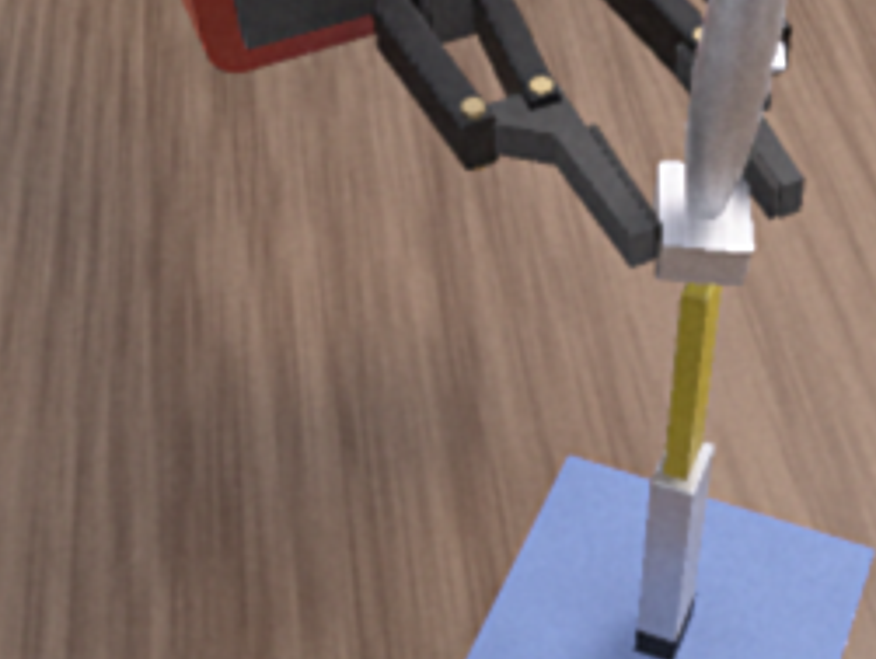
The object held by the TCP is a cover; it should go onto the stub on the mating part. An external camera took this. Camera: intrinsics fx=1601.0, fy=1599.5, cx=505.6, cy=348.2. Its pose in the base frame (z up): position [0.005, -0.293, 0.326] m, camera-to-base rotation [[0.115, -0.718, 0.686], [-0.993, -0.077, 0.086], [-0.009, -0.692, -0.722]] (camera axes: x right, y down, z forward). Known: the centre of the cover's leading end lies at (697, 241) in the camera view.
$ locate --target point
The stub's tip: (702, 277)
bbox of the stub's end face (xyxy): [685, 258, 720, 296]
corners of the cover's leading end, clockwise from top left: (652, 197), (738, 204), (744, 288), (654, 281)
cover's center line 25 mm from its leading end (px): (717, 148)
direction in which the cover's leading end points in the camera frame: [-0.06, 0.66, 0.75]
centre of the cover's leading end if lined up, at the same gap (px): (709, 217)
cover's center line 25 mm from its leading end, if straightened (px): (707, 144)
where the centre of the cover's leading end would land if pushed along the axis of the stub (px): (691, 301)
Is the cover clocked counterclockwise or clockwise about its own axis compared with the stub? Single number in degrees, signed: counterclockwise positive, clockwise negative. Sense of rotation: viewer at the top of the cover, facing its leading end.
+19.8
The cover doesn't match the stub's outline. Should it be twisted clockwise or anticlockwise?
clockwise
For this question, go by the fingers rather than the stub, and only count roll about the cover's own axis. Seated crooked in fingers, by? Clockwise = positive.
+25.1°
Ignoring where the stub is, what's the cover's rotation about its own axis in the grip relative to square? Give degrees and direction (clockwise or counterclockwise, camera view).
25.1° clockwise
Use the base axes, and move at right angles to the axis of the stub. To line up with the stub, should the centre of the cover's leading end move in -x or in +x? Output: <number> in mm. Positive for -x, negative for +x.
-7.6
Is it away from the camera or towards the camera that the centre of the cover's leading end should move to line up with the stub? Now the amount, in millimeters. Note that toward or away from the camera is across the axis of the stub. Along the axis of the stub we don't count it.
7.6 mm away
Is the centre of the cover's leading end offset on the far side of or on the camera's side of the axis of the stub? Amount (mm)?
7.6 mm to the camera's side
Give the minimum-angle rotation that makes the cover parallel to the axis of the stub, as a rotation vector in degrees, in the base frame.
[-4, 2, 0]
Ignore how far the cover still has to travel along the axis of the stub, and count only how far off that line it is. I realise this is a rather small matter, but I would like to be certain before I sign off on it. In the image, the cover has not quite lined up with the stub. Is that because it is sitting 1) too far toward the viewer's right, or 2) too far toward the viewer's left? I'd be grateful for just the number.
2
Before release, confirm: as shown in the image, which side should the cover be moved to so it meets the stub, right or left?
Right
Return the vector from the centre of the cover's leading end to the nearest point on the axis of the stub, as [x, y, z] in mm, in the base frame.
[7.6, -2.2, 0.0]
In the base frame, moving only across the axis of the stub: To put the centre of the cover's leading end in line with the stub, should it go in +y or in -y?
-y
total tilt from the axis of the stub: 4.5°
